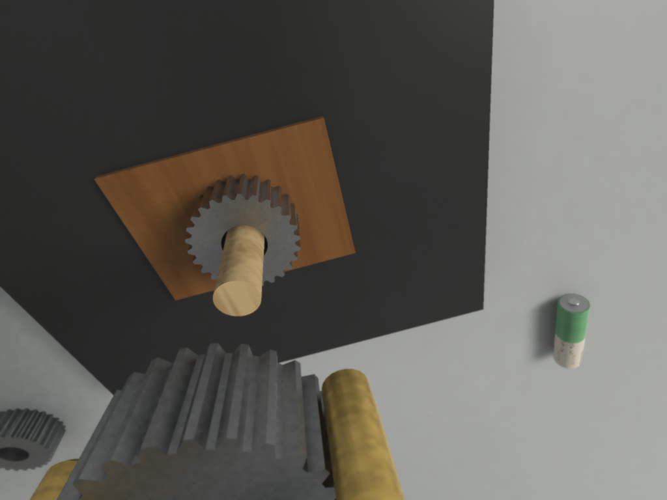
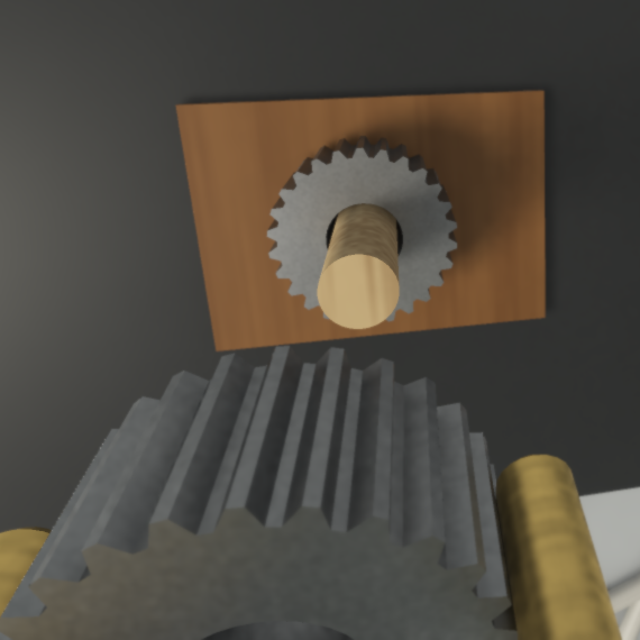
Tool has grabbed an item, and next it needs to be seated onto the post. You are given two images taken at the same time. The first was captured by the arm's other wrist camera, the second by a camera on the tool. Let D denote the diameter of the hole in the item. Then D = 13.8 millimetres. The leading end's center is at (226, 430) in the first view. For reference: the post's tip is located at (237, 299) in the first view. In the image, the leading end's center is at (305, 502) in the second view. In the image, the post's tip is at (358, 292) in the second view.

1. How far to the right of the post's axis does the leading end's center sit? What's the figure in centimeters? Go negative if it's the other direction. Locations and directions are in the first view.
0.1
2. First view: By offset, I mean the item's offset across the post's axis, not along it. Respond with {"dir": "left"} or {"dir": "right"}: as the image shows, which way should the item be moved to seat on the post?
{"dir": "left"}
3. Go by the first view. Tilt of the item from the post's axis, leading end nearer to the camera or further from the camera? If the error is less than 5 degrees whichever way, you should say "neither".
Further
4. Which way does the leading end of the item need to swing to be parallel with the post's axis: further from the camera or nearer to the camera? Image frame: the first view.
Nearer
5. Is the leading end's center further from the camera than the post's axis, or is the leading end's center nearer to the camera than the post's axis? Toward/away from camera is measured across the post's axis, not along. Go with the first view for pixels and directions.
Nearer
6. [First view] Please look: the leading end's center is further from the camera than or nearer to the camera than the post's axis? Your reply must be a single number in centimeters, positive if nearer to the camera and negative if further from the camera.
0.6
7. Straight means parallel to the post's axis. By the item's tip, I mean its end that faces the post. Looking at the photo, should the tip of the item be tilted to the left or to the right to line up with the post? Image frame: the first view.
To the left.
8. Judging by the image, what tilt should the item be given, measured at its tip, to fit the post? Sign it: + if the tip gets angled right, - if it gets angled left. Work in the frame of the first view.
-2°
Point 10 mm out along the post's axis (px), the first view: (233, 329)
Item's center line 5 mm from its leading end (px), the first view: (221, 461)
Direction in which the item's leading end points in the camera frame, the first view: [-0.14, -0.41, 0.90]
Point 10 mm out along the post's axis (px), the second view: (355, 322)
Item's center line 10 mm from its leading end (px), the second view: (284, 617)
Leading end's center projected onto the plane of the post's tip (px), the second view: (337, 322)
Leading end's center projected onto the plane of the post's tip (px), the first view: (244, 282)
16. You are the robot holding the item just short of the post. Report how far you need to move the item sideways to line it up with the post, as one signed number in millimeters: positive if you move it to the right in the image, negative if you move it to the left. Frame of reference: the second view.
+2 mm
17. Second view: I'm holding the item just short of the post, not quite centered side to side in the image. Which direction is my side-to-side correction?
Rightward.
